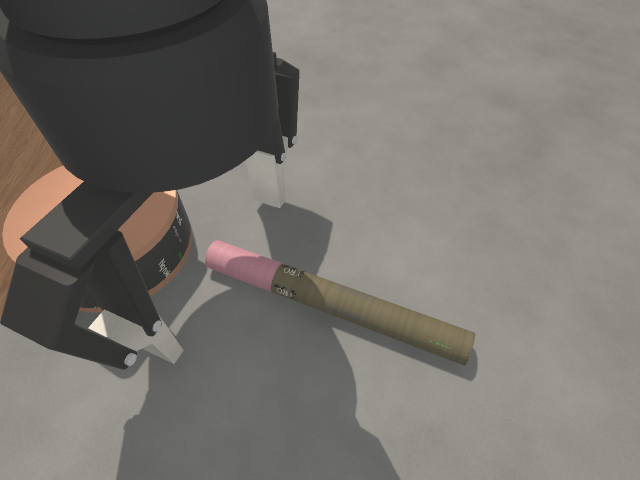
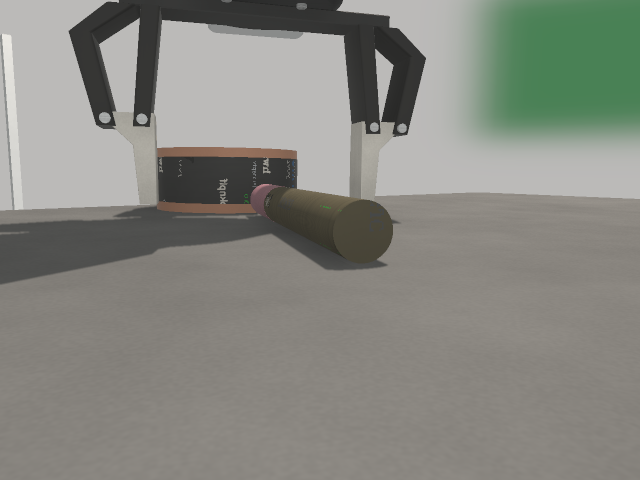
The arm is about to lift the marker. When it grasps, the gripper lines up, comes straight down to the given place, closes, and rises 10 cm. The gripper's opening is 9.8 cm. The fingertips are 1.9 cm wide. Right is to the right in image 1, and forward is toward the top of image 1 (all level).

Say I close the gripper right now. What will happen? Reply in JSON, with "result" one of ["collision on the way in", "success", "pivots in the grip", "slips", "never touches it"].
{"result": "success"}
